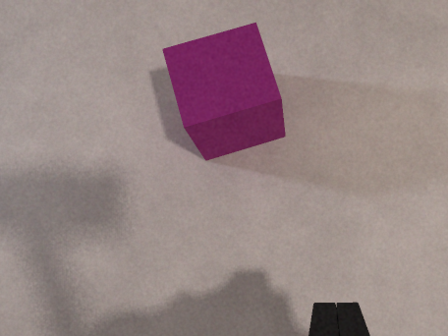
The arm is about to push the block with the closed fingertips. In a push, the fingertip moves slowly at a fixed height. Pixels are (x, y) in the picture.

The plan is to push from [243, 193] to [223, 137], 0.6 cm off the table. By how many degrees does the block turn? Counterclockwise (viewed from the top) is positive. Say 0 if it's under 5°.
-18
